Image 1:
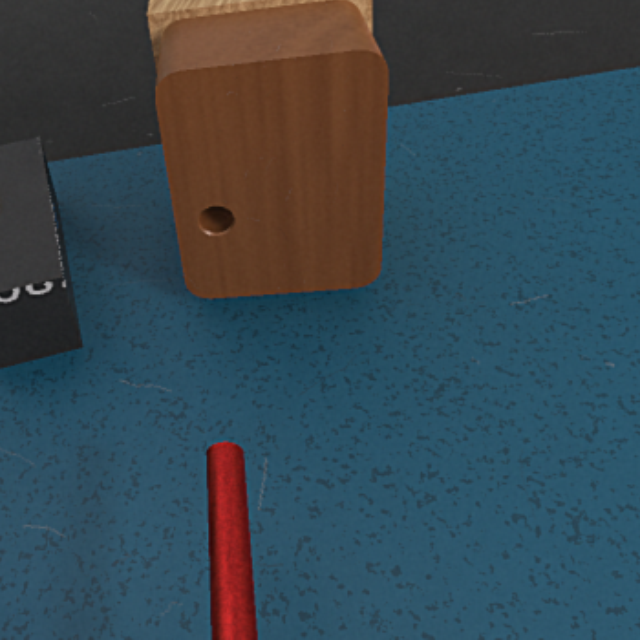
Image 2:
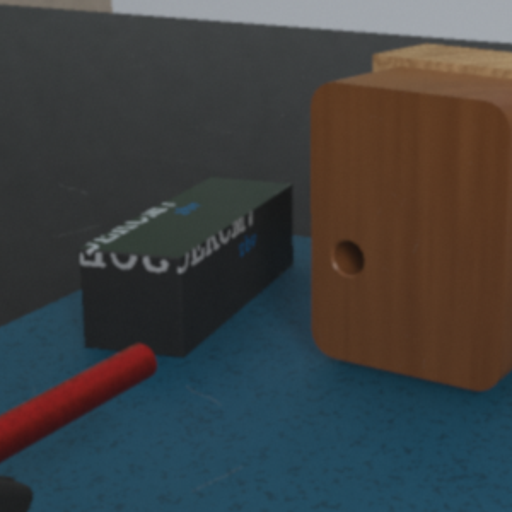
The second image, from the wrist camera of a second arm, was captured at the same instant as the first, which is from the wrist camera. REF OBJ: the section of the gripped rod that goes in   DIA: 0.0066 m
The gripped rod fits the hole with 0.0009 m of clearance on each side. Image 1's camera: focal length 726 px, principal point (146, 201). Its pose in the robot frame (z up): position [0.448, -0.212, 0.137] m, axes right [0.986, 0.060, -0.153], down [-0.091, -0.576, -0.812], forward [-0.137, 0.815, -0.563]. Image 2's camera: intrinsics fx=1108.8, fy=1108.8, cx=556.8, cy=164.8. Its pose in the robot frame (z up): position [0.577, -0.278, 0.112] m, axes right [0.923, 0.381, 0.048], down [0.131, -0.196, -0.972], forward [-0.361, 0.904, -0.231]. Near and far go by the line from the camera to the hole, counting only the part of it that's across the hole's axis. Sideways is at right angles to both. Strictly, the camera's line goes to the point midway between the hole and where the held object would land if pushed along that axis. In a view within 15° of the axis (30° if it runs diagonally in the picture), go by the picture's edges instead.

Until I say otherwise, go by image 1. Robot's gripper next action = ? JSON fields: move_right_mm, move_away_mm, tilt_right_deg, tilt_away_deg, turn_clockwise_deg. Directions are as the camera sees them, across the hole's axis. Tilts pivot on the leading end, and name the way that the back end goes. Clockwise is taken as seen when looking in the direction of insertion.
{"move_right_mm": -0.3, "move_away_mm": 0.0, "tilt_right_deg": -1, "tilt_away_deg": -2, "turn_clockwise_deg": 0}
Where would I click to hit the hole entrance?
(216, 220)
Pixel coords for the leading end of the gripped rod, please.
(225, 453)
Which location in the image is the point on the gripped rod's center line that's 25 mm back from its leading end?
(232, 603)
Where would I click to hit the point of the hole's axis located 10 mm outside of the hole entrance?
(216, 246)
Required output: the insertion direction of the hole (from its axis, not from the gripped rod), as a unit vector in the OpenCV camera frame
[0.06, -0.58, 0.82]
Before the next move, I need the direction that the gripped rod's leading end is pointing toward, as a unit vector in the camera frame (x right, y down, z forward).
[0.04, -0.60, 0.80]
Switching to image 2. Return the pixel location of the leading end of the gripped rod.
(142, 361)
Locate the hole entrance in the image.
(347, 258)
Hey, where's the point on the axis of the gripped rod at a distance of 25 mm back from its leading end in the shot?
(31, 421)
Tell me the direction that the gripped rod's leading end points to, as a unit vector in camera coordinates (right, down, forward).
[0.37, -0.23, 0.90]
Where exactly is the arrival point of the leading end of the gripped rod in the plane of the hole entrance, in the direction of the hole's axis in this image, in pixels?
(348, 258)
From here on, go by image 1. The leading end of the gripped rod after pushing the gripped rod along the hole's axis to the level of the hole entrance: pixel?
(217, 220)
